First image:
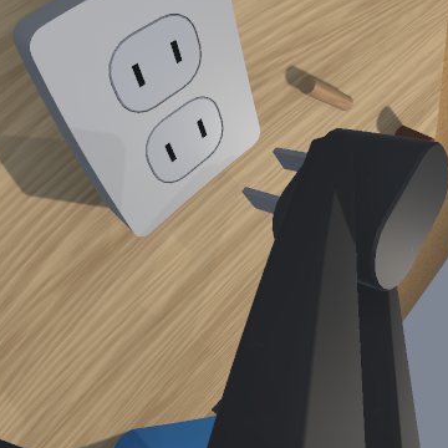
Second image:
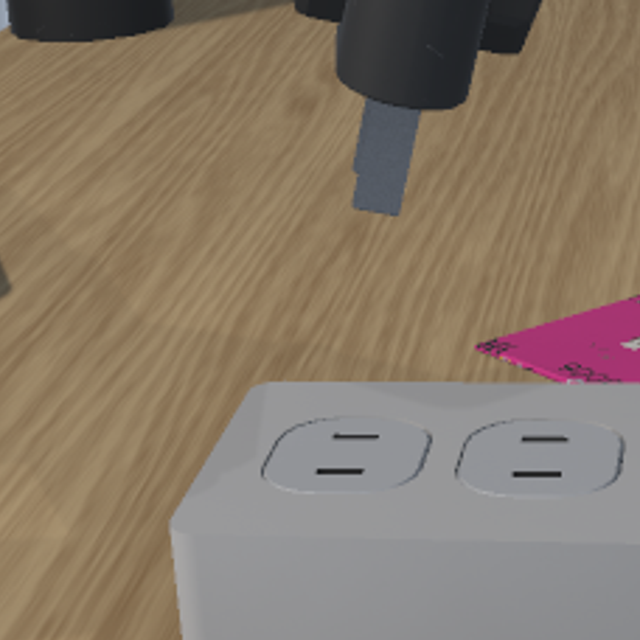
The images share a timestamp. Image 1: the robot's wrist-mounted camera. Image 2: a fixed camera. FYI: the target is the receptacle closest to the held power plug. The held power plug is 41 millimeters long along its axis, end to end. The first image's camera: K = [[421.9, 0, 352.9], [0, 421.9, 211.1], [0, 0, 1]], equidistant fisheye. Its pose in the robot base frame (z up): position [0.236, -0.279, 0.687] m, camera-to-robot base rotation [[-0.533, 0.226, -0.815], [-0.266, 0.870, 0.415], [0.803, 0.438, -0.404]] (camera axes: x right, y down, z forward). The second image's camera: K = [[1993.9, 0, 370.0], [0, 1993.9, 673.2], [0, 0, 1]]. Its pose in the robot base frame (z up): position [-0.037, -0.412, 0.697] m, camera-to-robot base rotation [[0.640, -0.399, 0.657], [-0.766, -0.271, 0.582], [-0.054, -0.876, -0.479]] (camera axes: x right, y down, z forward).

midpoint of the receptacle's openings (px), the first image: [186, 140]
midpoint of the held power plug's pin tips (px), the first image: [264, 177]
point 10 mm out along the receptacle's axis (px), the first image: [205, 151]
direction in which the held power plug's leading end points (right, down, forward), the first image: [-0.80, -0.22, 0.55]
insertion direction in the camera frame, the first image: [-0.80, -0.44, 0.40]
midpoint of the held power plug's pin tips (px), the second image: [374, 193]
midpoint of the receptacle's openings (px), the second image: [347, 453]
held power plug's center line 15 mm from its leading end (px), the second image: [396, 84]
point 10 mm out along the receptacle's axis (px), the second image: [343, 387]
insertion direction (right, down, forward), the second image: [0.05, 0.88, 0.48]
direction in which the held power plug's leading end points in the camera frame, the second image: [-0.19, 0.80, 0.56]
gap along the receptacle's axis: 37.3 mm
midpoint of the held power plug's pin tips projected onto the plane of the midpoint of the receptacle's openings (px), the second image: [388, 451]
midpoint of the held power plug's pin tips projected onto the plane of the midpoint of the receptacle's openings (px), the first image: [178, 127]
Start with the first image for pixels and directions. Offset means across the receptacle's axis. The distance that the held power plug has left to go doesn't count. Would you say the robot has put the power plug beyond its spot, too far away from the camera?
No
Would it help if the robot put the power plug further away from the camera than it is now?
Yes
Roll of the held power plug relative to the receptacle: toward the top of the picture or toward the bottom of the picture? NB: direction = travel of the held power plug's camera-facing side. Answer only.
down
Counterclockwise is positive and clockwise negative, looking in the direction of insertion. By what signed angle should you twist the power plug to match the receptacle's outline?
-10°
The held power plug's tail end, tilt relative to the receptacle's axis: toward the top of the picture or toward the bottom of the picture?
up
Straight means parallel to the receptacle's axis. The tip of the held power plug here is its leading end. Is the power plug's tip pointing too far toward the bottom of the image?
Yes
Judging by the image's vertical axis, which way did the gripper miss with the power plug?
Up
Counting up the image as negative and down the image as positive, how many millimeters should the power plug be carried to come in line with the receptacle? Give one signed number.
+2.0 mm
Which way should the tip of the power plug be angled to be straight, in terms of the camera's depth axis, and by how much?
Toward the camera, 11°
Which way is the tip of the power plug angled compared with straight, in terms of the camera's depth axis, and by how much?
Away from the camera, 11°
